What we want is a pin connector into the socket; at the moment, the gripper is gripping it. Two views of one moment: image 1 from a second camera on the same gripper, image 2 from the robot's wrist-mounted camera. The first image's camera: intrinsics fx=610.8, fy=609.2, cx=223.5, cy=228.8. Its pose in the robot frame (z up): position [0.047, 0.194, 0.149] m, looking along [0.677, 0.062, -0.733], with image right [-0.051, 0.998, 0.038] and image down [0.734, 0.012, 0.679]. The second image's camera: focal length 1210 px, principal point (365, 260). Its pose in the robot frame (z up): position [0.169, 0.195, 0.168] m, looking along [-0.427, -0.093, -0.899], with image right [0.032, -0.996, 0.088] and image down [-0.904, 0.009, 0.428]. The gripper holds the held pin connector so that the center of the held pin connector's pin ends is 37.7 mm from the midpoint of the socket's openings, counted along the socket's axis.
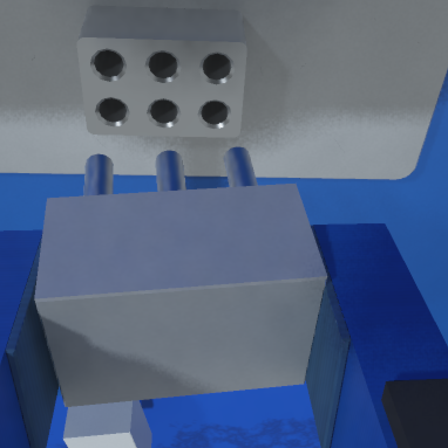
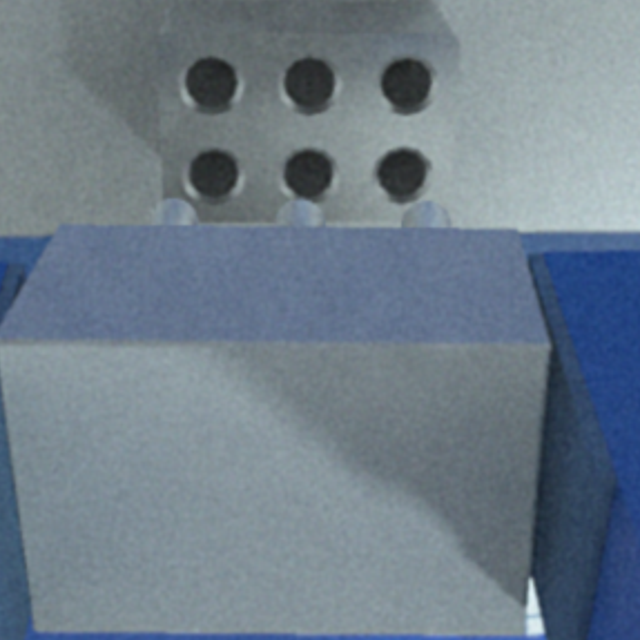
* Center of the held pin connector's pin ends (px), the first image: (170, 187)
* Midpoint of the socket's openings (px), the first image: (163, 90)
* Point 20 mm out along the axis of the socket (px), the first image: (160, 140)
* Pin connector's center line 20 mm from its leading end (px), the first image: (178, 267)
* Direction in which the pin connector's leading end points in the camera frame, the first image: [-0.13, -0.68, 0.72]
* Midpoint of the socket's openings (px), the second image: (309, 131)
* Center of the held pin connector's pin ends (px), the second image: (300, 279)
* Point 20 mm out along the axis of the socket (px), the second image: (317, 191)
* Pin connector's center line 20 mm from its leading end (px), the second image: (288, 385)
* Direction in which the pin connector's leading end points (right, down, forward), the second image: [0.00, -0.42, 0.91]
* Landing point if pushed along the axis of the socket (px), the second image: (288, 146)
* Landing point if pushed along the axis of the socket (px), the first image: (174, 83)
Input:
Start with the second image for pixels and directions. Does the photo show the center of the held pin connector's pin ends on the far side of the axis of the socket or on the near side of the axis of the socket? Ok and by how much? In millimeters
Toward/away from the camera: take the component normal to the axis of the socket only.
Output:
1.7 mm to the far side
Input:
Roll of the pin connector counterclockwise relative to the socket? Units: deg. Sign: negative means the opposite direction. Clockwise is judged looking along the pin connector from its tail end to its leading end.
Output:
1
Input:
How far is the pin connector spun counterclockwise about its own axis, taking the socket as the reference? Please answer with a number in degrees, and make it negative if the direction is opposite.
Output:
1
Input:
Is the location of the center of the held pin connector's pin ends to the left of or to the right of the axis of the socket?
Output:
Left
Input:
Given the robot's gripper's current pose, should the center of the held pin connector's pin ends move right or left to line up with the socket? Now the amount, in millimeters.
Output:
2.7 mm right
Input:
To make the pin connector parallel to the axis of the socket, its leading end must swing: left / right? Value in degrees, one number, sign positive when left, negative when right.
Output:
5
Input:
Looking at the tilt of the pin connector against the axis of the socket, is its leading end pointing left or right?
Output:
Right
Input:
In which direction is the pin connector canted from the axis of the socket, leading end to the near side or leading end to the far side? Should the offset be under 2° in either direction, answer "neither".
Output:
neither
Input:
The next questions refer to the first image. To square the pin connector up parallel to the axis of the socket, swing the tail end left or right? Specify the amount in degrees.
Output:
5° left
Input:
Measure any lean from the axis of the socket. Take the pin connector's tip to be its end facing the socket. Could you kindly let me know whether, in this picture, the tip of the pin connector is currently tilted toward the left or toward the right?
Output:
The tip is tilted toward the left.
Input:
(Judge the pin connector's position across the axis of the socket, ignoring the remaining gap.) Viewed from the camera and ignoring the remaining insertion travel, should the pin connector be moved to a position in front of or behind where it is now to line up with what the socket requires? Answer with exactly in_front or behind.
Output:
behind
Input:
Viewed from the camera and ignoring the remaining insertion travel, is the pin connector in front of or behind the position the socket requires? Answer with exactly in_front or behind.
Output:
in_front
